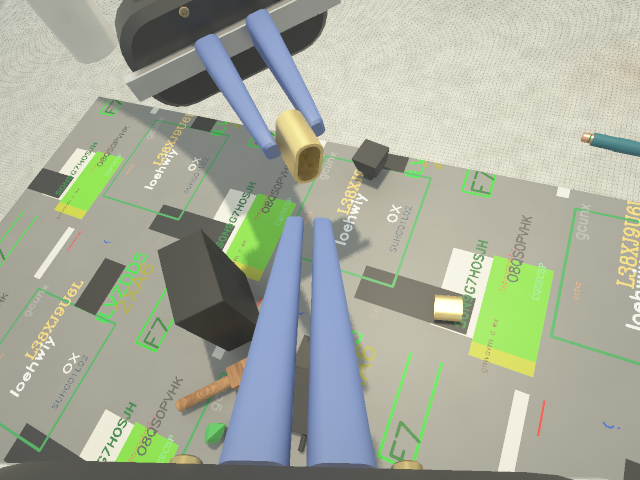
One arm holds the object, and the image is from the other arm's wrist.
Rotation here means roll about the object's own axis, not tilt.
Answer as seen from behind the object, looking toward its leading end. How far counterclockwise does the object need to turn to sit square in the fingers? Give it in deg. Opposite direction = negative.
-19
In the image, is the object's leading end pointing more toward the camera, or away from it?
Toward
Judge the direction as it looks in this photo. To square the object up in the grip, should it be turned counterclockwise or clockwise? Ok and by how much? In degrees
Counterclockwise, 19 degrees
